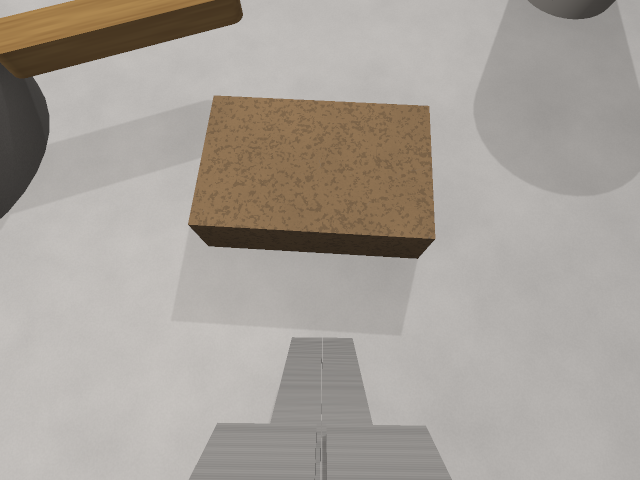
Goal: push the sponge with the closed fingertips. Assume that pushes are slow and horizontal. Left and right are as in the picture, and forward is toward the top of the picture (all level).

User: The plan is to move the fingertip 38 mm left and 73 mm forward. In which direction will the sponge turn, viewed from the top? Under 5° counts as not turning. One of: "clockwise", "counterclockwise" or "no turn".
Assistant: clockwise

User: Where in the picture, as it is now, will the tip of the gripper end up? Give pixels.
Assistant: (242, 202)

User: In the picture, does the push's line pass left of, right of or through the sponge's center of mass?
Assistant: Left of it

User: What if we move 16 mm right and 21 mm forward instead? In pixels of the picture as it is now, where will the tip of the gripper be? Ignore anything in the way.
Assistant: (358, 311)

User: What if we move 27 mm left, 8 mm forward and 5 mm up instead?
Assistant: (254, 341)

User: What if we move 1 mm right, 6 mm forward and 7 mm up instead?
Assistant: (325, 349)
